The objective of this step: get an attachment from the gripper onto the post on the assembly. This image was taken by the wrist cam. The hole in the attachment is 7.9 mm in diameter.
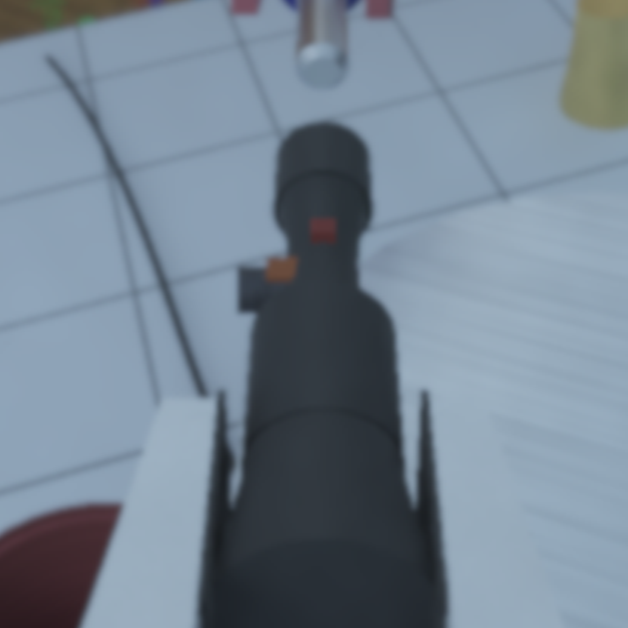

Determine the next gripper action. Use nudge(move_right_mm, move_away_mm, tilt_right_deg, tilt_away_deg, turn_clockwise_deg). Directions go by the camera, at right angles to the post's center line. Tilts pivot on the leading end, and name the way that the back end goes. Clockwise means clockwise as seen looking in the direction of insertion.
nudge(0.0, 0.1, 0, 0, 0)

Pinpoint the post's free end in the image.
(322, 71)

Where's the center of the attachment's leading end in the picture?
(323, 159)

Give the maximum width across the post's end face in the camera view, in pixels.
35 px

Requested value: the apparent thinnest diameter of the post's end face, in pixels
30 px

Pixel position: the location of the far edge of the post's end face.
(322, 86)

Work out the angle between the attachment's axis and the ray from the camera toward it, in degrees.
34°

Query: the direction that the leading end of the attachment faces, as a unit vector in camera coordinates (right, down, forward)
[0.00, -0.49, 0.87]

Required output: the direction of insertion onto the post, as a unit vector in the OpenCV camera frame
[0.00, -0.49, 0.87]

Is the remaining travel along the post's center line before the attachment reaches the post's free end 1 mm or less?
no

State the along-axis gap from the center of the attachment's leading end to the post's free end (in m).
0.022 m

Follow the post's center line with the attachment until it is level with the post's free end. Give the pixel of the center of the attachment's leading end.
(322, 71)

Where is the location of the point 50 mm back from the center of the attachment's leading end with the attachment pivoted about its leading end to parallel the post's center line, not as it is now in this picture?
(325, 472)

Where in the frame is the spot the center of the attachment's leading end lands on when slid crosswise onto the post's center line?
(323, 160)
